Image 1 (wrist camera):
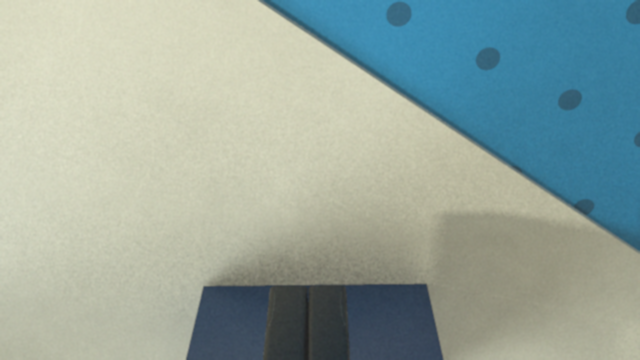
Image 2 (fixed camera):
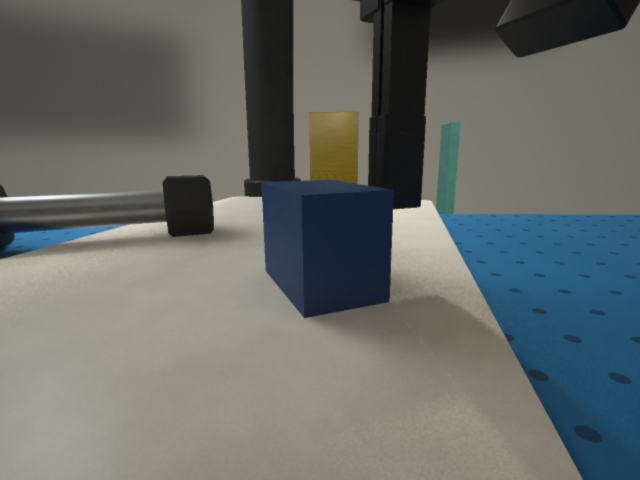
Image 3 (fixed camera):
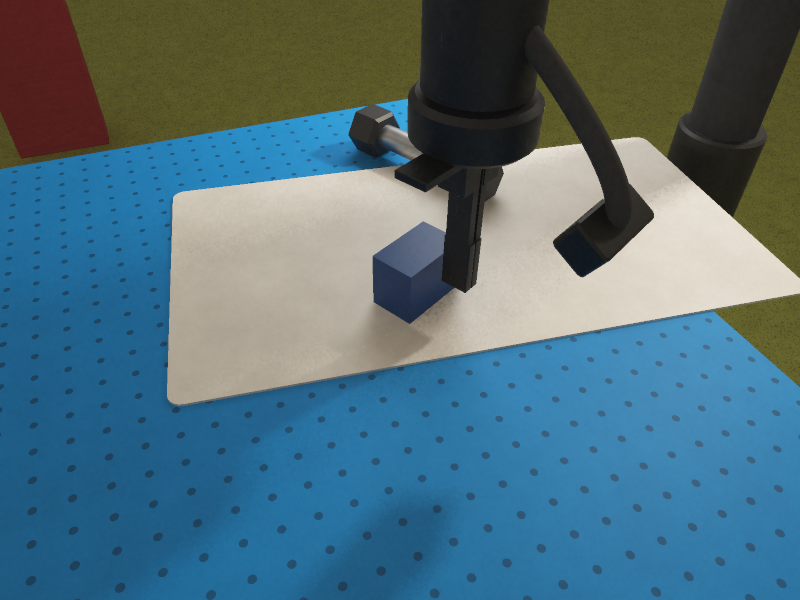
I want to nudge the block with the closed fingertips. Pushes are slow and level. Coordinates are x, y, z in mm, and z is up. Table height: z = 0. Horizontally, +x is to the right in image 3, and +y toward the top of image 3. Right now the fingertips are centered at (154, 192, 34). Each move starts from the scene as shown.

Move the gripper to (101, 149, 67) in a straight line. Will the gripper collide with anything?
No

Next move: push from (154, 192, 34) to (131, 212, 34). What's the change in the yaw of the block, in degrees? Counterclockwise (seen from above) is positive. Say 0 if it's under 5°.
0

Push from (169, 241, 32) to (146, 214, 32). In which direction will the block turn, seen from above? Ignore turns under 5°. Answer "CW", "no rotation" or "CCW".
CW

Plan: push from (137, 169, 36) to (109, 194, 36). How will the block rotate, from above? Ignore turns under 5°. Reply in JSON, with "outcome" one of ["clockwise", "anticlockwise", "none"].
{"outcome": "clockwise"}

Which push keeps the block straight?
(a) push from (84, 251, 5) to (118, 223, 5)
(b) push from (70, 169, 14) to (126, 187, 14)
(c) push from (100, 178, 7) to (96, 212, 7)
(a)
